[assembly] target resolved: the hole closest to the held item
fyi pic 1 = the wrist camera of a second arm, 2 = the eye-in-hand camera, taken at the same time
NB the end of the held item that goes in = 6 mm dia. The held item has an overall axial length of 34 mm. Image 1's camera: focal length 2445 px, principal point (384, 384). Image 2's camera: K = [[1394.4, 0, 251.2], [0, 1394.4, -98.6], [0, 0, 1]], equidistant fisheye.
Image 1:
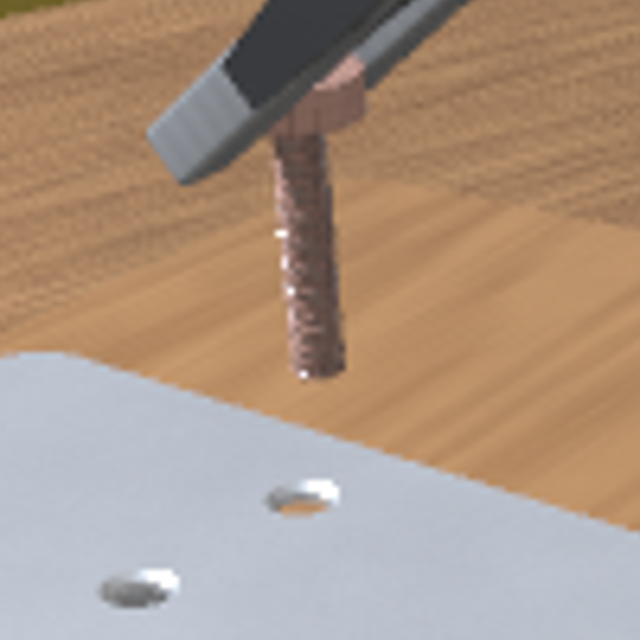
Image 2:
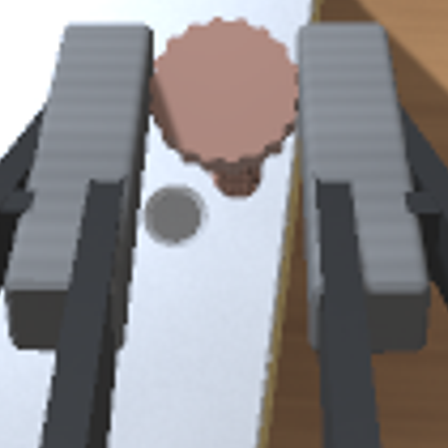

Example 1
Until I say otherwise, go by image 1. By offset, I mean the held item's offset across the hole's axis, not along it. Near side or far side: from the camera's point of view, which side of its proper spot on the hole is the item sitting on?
Far side
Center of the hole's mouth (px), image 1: (302, 497)
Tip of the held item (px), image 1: (318, 369)
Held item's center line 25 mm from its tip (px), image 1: (300, 151)
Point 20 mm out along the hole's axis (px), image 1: (288, 325)
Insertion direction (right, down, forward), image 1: [0.06, 0.91, 0.40]
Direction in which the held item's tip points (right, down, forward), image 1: [0.06, 0.90, 0.43]
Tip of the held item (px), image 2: (237, 175)
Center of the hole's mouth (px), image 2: (175, 216)
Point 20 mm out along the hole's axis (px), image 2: (166, 175)
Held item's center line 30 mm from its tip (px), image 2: (226, 100)
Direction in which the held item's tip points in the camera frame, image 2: [0.03, 0.42, 0.91]
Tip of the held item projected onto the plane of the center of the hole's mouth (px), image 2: (238, 198)
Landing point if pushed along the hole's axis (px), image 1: (326, 465)
